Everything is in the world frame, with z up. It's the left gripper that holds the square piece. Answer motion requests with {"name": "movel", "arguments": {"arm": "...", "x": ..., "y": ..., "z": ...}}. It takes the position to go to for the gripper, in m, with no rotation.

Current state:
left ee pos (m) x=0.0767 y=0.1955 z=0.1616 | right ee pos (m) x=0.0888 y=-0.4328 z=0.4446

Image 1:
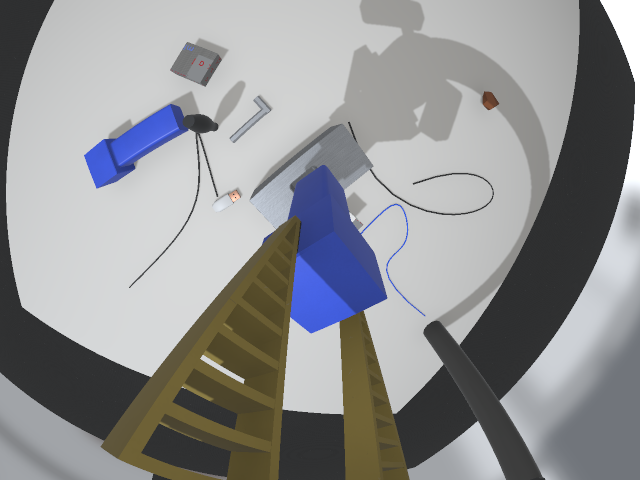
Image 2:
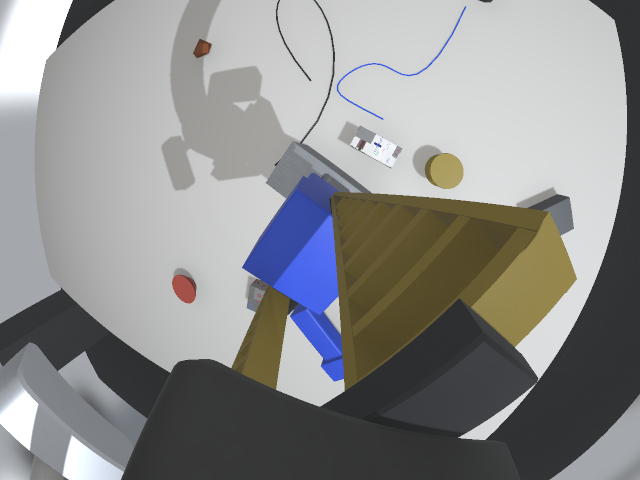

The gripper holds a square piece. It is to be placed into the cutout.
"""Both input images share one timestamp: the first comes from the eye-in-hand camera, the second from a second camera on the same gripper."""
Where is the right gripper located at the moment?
x=0.0888 y=-0.4328 z=0.4446
